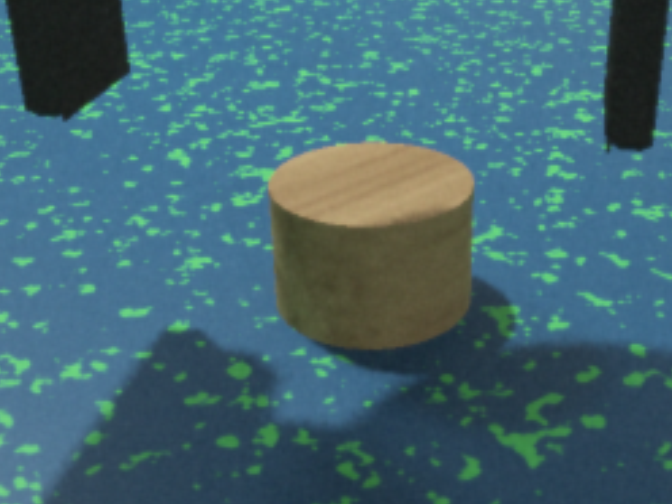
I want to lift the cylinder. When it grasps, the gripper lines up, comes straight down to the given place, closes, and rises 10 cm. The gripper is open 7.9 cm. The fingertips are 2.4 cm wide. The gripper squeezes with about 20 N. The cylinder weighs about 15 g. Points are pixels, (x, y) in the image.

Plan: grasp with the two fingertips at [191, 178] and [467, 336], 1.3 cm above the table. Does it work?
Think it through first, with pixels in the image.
Way in: clear.
The fingers overlap it by 1.0 cm from their tips.
Width at the pads: 3.5 cm
Once gripped, the pads press on it head-on.
Weight: about 15 g
Center of mass: [372, 239], 1.0 cm horizontally from the middle of where it's gripped
The pads can hold that.
Answer: Yes
